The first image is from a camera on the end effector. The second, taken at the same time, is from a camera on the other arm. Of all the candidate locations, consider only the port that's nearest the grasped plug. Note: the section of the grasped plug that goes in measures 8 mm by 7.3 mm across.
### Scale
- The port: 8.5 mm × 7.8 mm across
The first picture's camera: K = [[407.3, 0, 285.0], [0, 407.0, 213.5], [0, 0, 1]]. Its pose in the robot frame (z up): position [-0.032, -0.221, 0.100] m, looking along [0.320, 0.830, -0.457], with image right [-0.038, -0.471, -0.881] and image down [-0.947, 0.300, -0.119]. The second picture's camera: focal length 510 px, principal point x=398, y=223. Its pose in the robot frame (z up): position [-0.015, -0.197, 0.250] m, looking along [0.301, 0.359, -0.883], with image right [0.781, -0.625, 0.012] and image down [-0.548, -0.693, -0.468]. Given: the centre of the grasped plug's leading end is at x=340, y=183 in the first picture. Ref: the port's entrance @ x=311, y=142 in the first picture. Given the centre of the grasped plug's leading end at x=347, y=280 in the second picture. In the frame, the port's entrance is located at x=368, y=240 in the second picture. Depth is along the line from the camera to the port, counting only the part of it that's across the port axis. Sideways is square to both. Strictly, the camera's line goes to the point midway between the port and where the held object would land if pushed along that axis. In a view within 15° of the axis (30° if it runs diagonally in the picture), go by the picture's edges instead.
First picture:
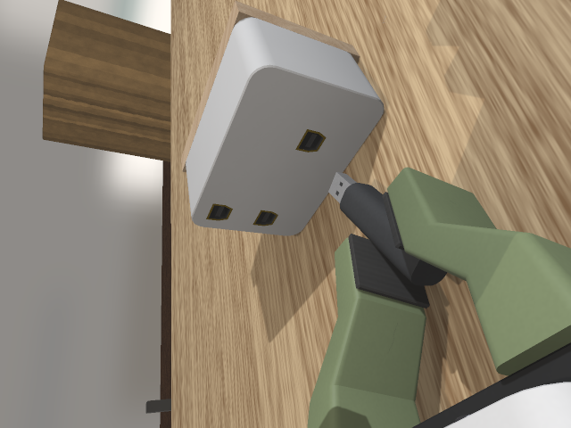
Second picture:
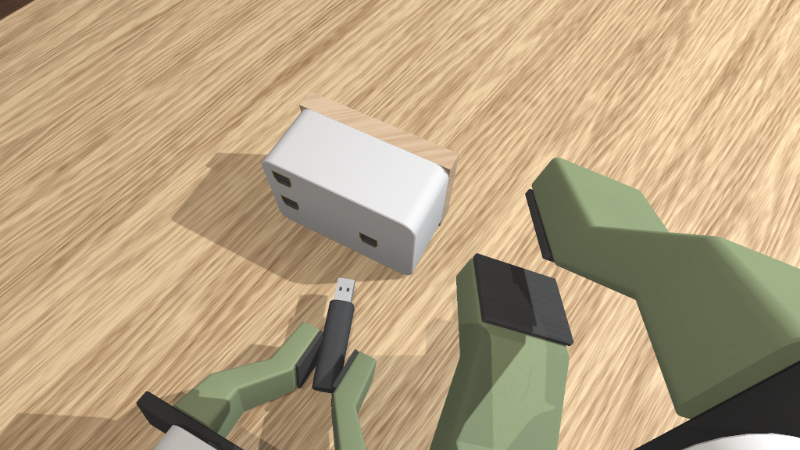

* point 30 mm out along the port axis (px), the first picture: x=334, y=197
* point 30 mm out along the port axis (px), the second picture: x=337, y=291
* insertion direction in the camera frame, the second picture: [0.46, -0.78, 0.42]
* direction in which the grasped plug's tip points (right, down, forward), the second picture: [0.14, -0.88, 0.46]
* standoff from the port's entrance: 21.8 mm
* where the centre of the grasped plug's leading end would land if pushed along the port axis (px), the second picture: x=368, y=245
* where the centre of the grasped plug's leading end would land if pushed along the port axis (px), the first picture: x=323, y=144

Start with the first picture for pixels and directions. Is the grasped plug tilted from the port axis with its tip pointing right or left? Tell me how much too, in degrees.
left, 14.1°

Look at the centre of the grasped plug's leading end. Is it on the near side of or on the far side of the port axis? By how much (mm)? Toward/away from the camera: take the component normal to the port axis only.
far side, 3.9 mm

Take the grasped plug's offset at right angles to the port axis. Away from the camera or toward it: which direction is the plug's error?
Away from the camera.

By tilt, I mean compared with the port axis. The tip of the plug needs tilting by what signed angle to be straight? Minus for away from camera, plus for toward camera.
+13.3°

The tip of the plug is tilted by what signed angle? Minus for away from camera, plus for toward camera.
-13.3°

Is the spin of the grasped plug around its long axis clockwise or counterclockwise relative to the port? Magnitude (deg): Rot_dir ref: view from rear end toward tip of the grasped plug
0.0°

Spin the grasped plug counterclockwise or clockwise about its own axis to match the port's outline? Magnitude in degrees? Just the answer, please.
0.0°

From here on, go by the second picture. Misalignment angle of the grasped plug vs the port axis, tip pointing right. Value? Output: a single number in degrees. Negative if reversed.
-18.7

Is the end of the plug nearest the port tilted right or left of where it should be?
left
